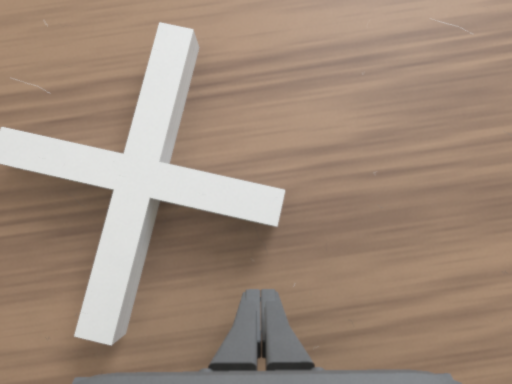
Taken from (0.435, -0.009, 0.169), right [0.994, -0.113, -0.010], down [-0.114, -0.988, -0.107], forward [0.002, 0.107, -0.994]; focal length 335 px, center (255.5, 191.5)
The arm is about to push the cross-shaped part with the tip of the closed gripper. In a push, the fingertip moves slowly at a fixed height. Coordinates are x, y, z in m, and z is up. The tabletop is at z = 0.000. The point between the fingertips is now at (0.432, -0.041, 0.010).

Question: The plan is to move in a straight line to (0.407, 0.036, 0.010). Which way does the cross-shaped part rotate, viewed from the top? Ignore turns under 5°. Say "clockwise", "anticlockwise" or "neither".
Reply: anticlockwise

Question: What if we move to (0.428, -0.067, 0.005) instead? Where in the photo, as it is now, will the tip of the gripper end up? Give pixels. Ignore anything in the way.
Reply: (259, 352)

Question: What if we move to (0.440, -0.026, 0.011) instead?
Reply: (275, 263)
